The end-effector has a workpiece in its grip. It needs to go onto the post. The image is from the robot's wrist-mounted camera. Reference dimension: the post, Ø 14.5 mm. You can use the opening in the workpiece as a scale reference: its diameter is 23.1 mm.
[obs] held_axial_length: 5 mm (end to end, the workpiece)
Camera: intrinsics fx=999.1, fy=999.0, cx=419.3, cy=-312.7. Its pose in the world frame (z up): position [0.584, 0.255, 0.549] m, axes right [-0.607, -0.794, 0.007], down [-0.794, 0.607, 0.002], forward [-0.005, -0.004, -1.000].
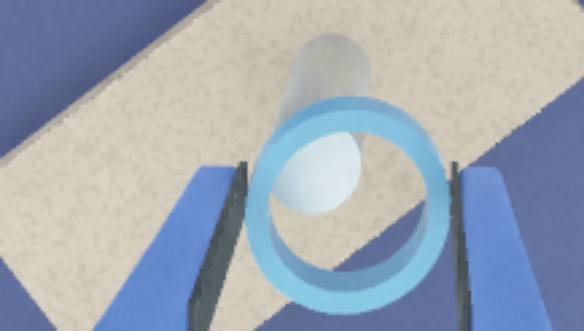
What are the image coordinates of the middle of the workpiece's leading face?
(348, 194)
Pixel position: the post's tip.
(312, 164)
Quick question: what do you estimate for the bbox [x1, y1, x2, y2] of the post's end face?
[263, 116, 361, 213]
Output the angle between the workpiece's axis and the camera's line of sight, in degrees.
27.5
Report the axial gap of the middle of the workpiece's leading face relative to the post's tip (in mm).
1.3
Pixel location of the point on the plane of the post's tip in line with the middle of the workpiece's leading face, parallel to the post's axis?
(348, 189)
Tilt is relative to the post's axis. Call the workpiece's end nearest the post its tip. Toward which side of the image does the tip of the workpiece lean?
Left
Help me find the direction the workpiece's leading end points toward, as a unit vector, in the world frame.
[0.06, 0.06, -1.00]
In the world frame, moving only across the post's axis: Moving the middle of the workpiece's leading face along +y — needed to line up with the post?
Yes
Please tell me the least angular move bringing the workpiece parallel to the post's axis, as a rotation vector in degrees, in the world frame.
[-3, 3, 0]
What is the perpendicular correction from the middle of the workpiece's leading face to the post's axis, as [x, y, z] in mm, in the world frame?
[6.2, 2.1, 0.0]
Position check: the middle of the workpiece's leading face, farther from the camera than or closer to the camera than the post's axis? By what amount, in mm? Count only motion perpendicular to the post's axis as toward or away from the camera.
2.7 mm farther
